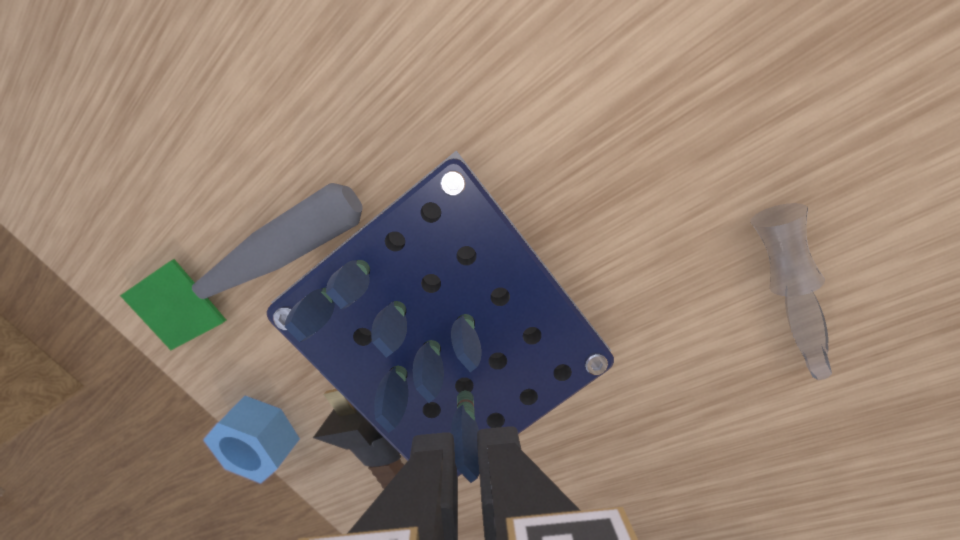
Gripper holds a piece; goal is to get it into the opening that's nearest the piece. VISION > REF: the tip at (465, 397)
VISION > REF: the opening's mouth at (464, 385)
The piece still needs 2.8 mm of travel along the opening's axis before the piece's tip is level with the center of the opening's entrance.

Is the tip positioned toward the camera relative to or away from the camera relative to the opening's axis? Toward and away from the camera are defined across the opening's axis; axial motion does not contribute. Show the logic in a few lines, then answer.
Tip at (465, 397), opening at (464, 385)
Gap along the axis ≈ 2.8 mm
Pushed straight in, it lands at (465, 392)
Its miss has a component of 7.1 px away from the camera
Scale that way ≈ 3.02 px/mm
Offset = 7.1 / 3.02 = 2.4 mm
=> Away

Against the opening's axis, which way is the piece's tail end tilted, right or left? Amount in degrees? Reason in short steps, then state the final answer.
Tip at (465, 397)
30 mm back along its center line: (467, 465)
If it were straight, that would be at (467, 465)
The difference has a component of 0.0 px left
At about 4.34 px/mm, that's 0.0 / 4.34 = 0.0 mm
Its tail end leans asin(0.0 / 30) = 0° that way
=> 0 degrees

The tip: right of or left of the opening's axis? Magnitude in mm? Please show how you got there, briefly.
Tip at (465, 397), opening at (464, 385)
Gap along the axis ≈ 2.8 mm
Pushed straight in, it lands at (465, 392)
Its miss has a component of 0.5 px right
Scale that way ≈ 3.36 px/mm
Offset = 0.5 / 3.36 = 0.1 mm
=> 0.1 mm right
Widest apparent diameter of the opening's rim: 19 px
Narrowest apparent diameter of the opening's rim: 17 px
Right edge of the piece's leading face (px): (473, 397)
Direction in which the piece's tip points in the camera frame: [-0.05, -0.25, 0.97]
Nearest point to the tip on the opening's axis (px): (464, 390)
